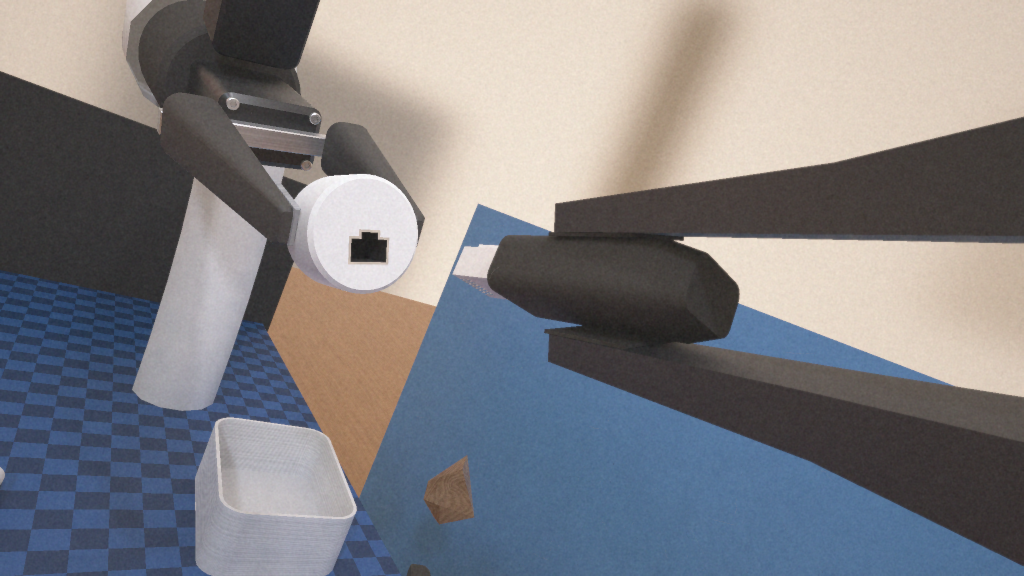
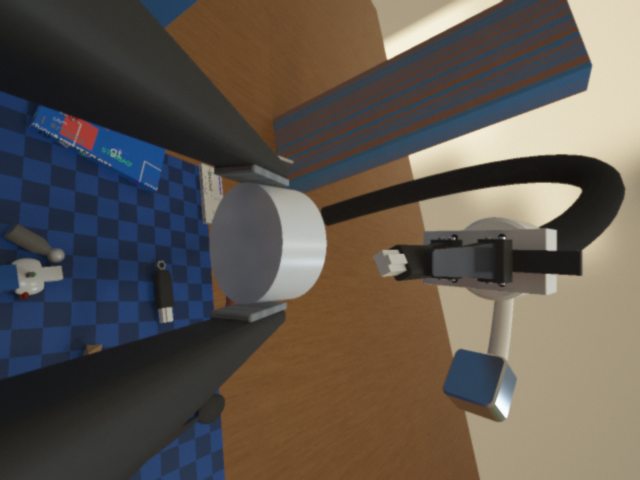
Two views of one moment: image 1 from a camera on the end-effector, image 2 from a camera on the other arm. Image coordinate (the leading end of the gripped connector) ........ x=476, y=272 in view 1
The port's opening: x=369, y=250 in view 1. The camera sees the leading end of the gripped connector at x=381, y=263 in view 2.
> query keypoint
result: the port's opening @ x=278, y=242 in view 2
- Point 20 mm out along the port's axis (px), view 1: x=400, y=255
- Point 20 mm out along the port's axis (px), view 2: x=316, y=243
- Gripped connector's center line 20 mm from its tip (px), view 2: x=402, y=262
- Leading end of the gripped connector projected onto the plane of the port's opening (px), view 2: x=278, y=267
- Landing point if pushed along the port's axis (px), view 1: x=342, y=249
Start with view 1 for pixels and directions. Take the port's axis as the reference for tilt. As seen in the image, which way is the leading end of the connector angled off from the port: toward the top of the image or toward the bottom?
bottom
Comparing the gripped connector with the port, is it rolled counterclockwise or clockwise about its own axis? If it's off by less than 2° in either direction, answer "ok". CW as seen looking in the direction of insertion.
Clockwise
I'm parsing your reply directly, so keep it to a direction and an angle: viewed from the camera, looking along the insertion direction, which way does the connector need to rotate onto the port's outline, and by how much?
counterclockwise 26°
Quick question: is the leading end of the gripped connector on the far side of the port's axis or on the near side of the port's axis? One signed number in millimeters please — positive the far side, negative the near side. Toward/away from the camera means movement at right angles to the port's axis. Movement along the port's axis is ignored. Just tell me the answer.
-8.9
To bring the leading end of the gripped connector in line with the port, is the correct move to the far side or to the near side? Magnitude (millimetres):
8.9 mm to the far side
